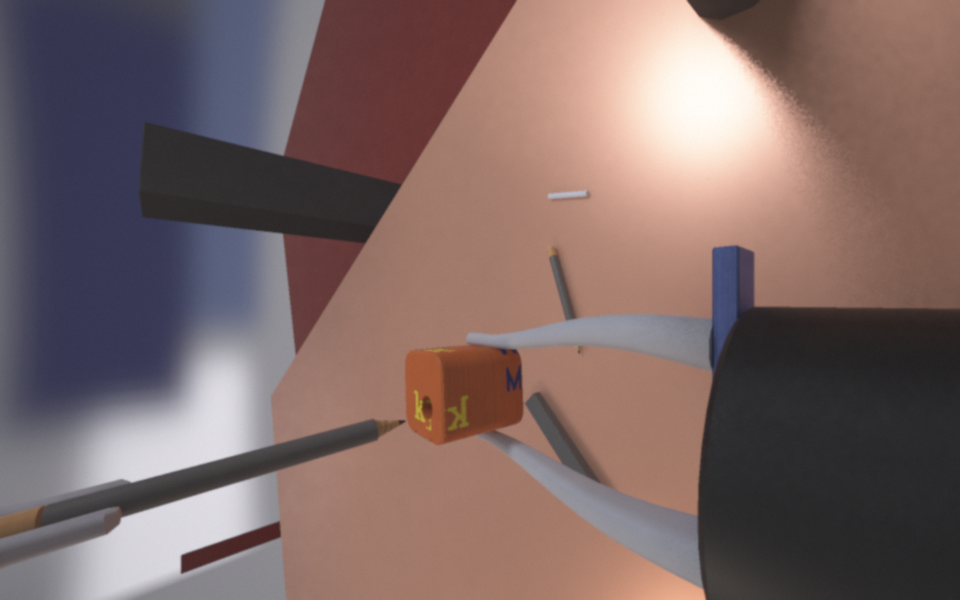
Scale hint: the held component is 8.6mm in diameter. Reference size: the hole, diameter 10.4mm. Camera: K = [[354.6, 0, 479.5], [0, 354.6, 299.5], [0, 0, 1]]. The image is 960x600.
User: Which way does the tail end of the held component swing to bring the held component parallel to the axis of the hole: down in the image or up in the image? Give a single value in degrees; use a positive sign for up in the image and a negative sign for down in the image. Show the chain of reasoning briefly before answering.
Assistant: Leading end at (405, 421)
50 mm back along its center line: (266, 460)
If it were straight, that would be at (266, 451)
The difference has a component of 9.2 px down in the image
At about 3.15 px/mm, that's 9.2 / 3.15 = 2.9 mm
Its tail end leans asin(2.9 / 50) = 3° that way, so its leading end points up in the image
Answer: 3
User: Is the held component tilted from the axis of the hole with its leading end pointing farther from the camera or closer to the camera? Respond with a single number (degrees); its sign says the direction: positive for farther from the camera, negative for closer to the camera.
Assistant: -2
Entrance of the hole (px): (426, 407)
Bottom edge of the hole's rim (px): (428, 419)
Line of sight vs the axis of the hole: 64 degrees
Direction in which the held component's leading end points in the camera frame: [0.82, -0.07, 0.57]
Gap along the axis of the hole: 10.5 mm
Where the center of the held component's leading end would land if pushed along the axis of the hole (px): (428, 416)
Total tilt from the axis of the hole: 4 degrees
